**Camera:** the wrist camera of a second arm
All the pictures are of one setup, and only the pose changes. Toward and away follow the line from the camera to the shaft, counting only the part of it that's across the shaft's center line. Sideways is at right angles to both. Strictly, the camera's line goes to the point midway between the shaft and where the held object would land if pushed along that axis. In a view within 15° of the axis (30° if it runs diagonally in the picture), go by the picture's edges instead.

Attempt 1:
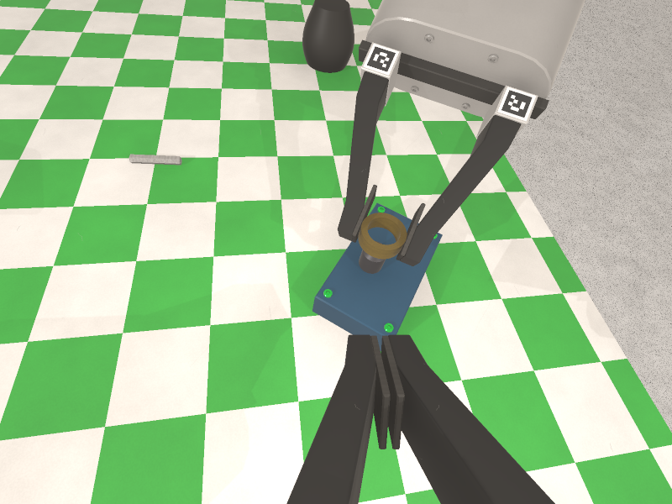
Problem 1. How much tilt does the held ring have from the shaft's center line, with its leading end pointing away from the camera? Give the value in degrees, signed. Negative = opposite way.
0
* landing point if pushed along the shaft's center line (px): (376, 249)
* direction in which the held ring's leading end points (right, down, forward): [-0.10, 0.54, 0.83]
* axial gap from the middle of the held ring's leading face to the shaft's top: 10 mm

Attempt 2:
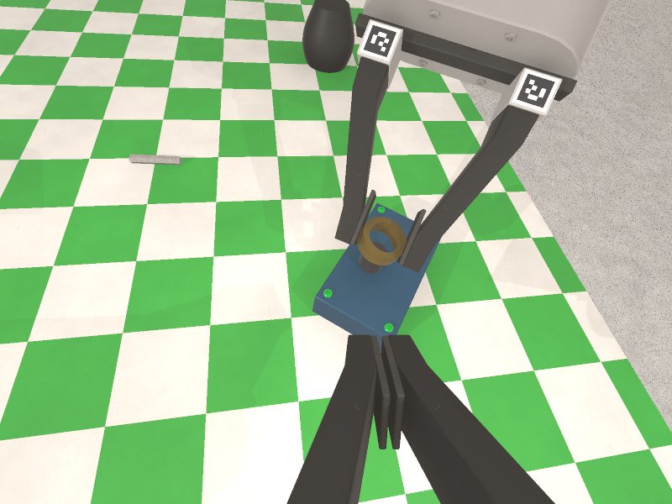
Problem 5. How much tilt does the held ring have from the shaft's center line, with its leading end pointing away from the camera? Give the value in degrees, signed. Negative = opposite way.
0
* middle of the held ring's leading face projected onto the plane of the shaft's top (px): (373, 256)
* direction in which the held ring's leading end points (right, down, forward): [-0.30, 0.44, 0.85]
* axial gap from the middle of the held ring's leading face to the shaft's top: 12 mm

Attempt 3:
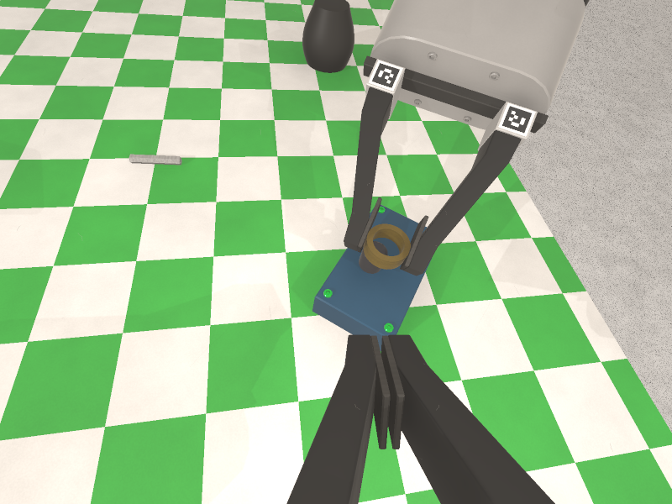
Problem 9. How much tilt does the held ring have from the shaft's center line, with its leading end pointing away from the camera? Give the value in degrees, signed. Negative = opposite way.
0
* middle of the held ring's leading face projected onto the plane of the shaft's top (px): (383, 252)
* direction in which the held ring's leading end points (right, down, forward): [-0.14, 0.52, 0.84]
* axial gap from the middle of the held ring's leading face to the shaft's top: 2 mm

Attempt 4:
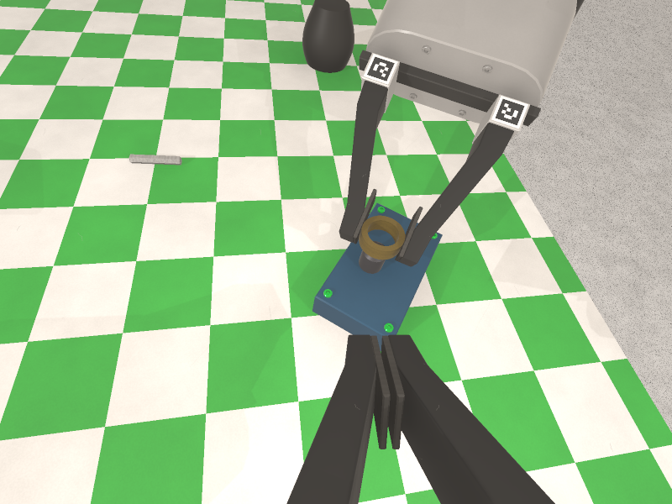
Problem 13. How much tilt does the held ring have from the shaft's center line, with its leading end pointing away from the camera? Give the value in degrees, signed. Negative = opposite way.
0
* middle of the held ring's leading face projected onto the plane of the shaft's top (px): (378, 243)
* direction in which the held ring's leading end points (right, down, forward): [-0.10, 0.55, 0.83]
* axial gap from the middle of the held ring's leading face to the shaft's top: 2 mm

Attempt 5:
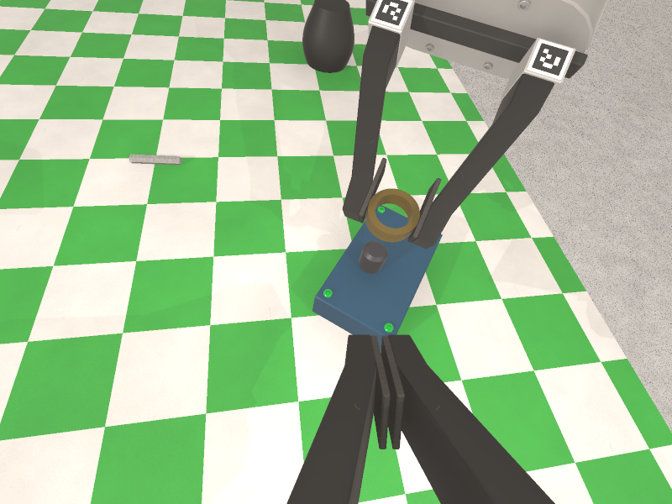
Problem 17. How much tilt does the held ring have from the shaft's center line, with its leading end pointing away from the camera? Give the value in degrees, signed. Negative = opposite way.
12
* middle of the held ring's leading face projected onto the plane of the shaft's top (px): (376, 252)
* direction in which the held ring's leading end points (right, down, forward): [-0.03, 0.36, 0.93]
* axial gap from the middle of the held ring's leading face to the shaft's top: 31 mm
